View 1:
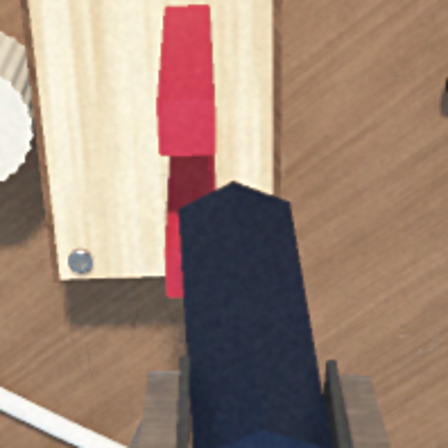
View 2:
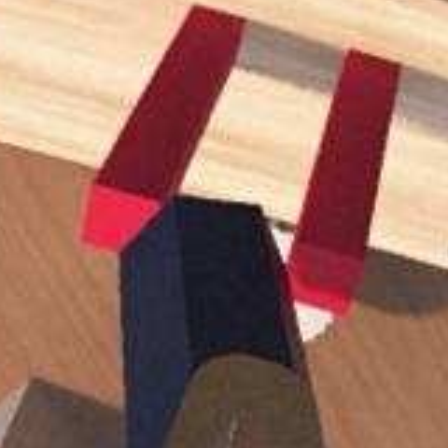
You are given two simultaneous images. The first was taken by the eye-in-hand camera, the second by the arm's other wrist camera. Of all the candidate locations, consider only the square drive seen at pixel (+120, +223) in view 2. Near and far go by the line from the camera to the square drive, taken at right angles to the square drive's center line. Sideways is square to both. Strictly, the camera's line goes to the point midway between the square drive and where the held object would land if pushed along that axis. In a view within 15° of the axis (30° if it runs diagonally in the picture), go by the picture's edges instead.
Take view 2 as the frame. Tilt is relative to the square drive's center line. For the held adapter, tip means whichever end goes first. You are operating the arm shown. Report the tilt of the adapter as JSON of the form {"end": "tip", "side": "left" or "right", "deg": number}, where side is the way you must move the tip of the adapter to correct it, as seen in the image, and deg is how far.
{"end": "tip", "side": "right", "deg": 15.7}

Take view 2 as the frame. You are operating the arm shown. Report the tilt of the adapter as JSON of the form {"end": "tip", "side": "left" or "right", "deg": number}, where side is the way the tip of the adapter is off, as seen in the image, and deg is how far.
{"end": "tip", "side": "left", "deg": 15.7}

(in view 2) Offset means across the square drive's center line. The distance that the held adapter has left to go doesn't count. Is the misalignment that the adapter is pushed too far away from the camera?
No

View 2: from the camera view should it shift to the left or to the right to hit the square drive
to the left

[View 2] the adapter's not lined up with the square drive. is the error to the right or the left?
to the right

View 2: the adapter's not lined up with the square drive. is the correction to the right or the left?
to the left
